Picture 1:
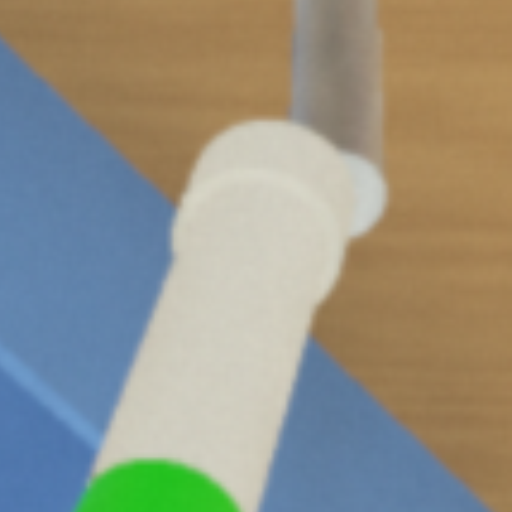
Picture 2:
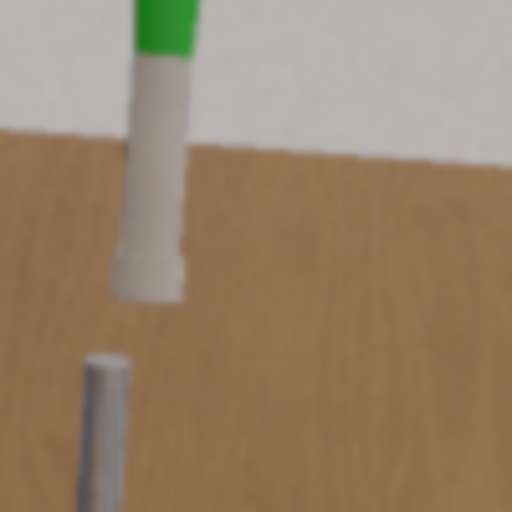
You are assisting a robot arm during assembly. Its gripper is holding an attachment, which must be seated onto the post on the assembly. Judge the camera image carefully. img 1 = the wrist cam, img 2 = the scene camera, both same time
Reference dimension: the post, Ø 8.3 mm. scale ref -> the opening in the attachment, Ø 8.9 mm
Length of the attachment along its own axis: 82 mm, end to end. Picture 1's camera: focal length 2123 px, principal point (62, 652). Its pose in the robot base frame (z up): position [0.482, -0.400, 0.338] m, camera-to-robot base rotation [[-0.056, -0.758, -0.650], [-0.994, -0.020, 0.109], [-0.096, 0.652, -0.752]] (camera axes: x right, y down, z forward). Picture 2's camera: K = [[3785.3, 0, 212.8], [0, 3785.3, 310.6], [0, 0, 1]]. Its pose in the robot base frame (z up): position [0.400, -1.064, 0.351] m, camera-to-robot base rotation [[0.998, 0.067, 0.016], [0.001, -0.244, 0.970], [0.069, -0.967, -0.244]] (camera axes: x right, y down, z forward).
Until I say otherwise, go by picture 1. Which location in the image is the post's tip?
(336, 197)

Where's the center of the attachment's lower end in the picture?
(273, 195)

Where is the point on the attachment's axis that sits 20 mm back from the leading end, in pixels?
(229, 328)

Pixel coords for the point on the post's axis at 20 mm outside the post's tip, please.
(336, 324)

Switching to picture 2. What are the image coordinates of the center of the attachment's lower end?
(145, 299)

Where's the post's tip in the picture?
(108, 360)

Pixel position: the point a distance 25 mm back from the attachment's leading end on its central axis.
(155, 162)

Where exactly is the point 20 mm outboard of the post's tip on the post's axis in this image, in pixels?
(115, 253)

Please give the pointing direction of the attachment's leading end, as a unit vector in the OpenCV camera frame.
[-0.08, 0.99, 0.10]

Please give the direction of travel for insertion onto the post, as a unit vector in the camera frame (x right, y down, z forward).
[-0.07, 0.97, 0.24]

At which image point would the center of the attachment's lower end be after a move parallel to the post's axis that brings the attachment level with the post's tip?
(141, 355)

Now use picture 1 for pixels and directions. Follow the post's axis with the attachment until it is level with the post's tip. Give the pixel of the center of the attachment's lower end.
(276, 133)

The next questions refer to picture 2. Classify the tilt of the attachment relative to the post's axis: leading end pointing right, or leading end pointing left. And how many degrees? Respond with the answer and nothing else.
0°

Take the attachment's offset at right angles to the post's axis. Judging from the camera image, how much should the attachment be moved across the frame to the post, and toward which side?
6.0 mm toward the left

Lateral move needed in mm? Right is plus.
-6.0 mm

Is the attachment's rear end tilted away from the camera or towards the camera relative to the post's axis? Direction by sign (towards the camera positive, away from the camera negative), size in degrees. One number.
-8

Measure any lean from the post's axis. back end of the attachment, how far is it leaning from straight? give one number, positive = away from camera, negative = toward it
+8°

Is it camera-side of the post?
No.

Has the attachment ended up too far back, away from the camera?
Yes
